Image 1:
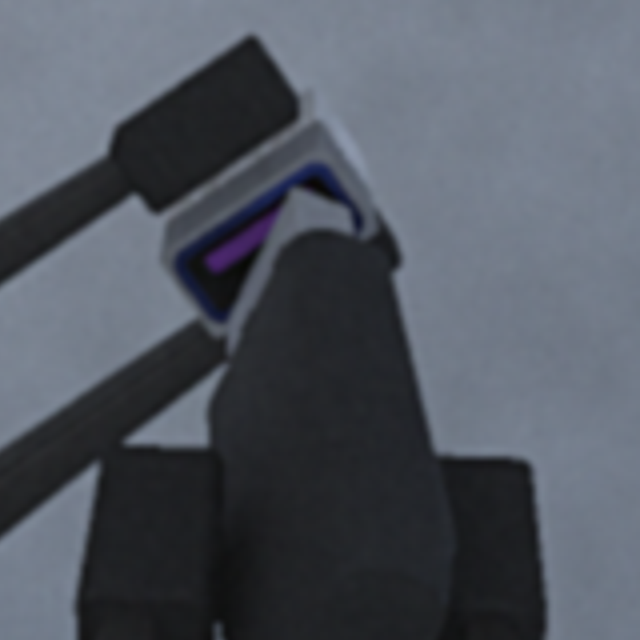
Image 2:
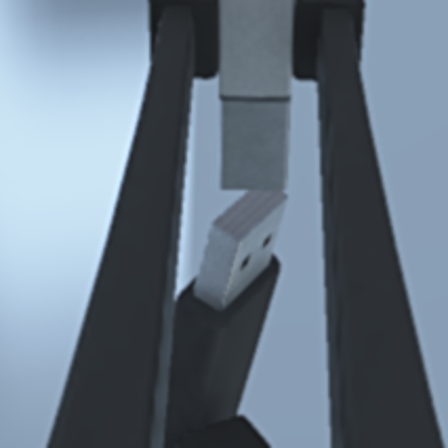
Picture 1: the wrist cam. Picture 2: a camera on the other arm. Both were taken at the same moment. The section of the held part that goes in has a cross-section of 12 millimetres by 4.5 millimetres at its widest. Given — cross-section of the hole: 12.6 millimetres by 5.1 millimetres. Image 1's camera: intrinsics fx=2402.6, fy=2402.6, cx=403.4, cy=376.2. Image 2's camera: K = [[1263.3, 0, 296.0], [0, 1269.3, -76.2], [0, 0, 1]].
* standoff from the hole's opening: 12 mm
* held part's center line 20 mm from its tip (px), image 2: (218, 323)
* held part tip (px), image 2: (251, 208)
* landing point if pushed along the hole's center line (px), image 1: (285, 234)
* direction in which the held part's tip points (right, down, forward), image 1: [-0.10, -0.46, 0.88]
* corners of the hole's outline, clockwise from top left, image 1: (181, 262), (317, 169), (355, 224), (219, 315)
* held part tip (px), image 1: (287, 268)

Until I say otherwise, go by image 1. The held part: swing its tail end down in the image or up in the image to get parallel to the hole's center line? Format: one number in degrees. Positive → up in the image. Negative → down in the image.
11.8

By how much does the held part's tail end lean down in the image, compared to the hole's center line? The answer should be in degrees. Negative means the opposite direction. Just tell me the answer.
11.8

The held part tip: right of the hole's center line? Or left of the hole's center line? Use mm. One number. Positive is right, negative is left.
1

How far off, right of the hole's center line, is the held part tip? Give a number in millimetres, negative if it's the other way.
1

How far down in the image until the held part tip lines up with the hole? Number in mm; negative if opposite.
1

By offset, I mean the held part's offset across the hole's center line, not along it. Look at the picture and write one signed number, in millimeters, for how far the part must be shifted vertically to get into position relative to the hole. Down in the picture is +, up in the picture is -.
+1 mm

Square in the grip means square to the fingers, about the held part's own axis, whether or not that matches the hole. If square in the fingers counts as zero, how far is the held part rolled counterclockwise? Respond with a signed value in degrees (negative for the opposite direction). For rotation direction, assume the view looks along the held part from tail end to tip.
-22.7
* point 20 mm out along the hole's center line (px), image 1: (269, 305)
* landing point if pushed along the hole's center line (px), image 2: (252, 136)

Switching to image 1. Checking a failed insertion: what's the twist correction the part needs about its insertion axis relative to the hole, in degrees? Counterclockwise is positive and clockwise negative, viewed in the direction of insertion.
-31.7°

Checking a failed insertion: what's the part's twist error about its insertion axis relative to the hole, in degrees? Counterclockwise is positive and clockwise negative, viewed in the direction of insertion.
31.7°
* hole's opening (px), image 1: (268, 243)
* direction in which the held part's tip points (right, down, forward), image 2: [0.23, -0.86, -0.45]
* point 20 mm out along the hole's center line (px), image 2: (251, 263)
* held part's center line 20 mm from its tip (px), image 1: (305, 398)
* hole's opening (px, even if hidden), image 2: (253, 144)

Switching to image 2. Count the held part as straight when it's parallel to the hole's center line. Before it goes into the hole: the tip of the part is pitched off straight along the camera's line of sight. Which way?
Away from the lens

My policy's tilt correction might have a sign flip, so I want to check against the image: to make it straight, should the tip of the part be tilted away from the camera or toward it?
The tip should be tilted toward the camera.
